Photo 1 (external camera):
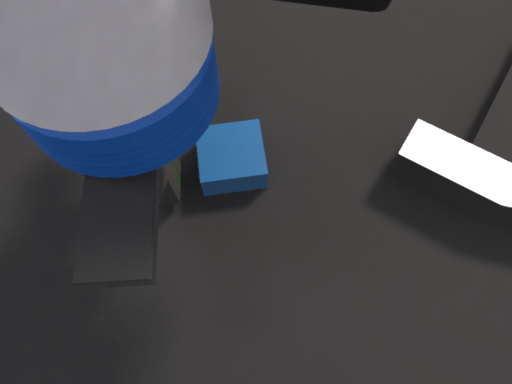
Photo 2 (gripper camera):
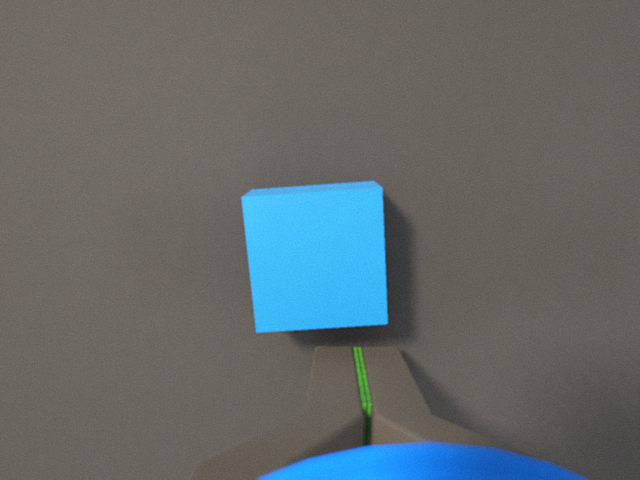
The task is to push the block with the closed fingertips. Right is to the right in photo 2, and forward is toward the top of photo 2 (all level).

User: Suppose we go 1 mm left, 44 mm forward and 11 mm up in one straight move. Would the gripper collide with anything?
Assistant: Yes
